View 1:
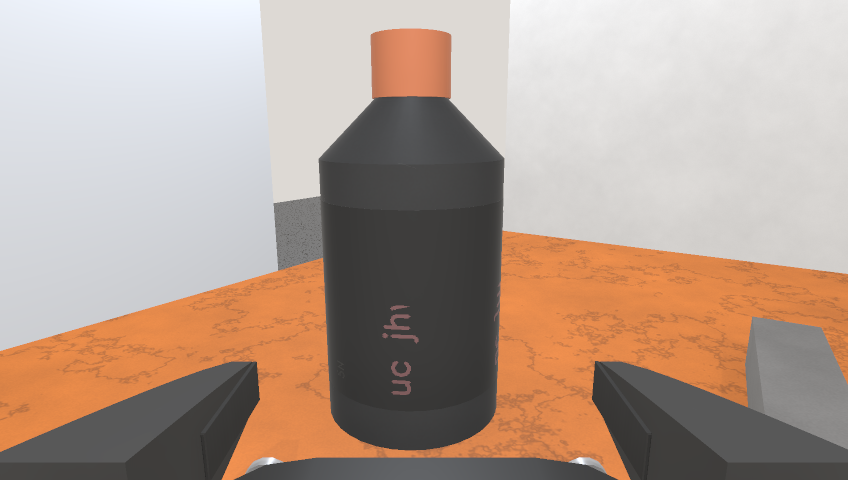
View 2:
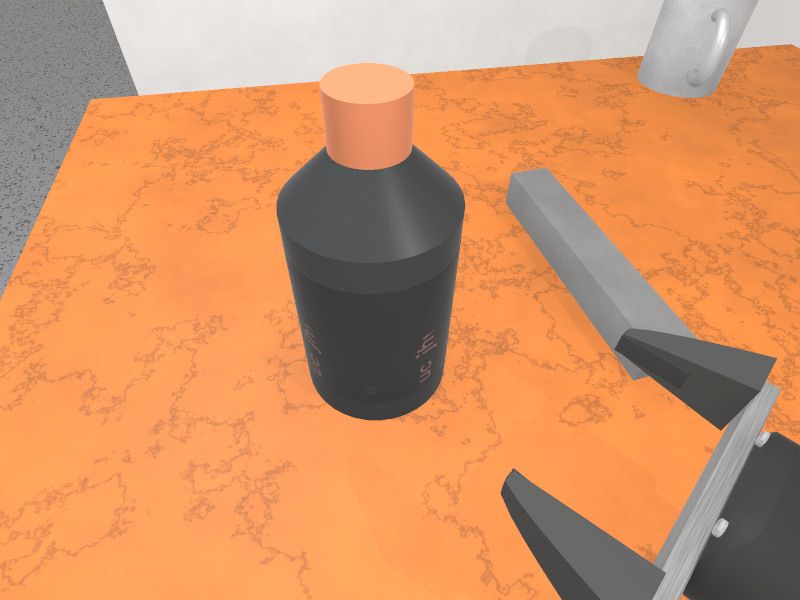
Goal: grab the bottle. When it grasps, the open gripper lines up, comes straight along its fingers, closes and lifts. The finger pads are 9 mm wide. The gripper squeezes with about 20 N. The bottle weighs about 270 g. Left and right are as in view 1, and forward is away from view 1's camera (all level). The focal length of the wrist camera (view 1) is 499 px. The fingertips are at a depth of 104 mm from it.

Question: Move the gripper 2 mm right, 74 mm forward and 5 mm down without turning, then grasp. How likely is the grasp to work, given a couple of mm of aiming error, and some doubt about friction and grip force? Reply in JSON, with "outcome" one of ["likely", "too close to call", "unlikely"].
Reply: {"outcome": "too close to call"}
